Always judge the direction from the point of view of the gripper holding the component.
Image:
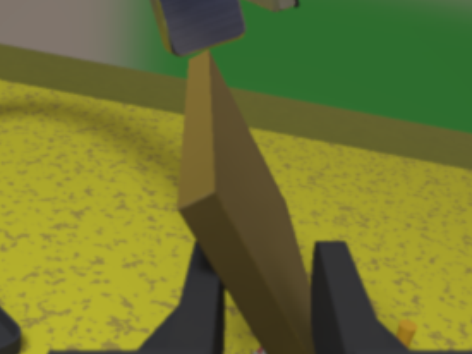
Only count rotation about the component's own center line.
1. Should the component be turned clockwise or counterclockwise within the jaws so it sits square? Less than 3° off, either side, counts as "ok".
clockwise
